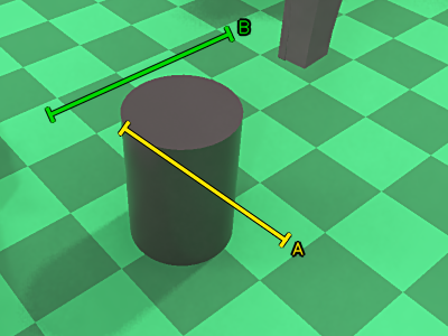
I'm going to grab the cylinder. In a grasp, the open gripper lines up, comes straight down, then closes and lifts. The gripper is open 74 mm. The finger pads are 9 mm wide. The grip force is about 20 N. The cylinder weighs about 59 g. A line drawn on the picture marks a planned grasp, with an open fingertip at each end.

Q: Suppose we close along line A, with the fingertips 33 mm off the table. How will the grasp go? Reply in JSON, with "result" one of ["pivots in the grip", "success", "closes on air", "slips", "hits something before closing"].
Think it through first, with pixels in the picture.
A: Open fingertips: (124, 128) and (285, 240)
Way in: clear.
The fingers overlap it by 22 mm from their tips.
Width at the pads: 38 mm
Once gripped, the pads press on it head-on.
Weight: about 59 g
Center of mass: (181, 172), 3 mm horizontally from the middle of where it's gripped
The pads can hold that.
Answer: {"result": "success"}
